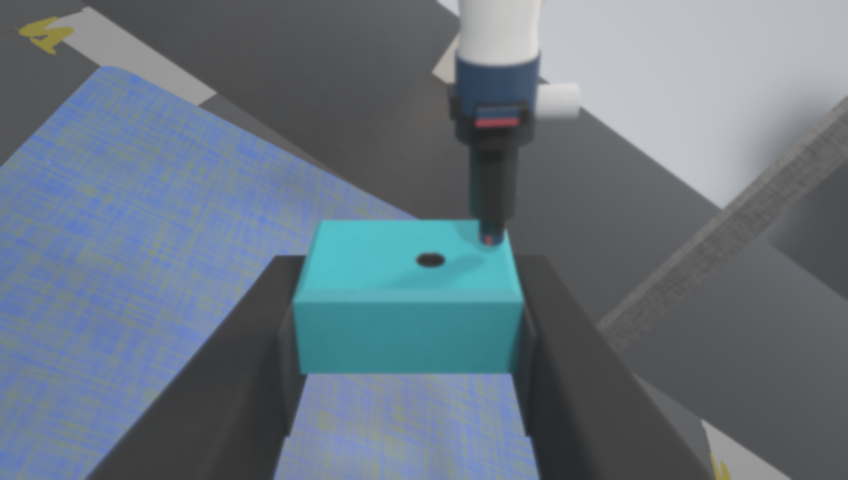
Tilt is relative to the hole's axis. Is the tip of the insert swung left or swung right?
It's swung right.
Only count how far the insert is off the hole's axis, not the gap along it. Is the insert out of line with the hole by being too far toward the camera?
No
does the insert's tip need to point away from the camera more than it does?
no
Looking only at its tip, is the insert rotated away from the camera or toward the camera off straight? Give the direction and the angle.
Away from the camera, 3°
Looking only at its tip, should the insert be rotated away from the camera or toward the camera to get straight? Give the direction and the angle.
Toward the camera, 3°
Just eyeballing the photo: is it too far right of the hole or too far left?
It's too far right.
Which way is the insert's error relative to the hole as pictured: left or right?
Right
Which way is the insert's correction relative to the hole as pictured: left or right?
Left
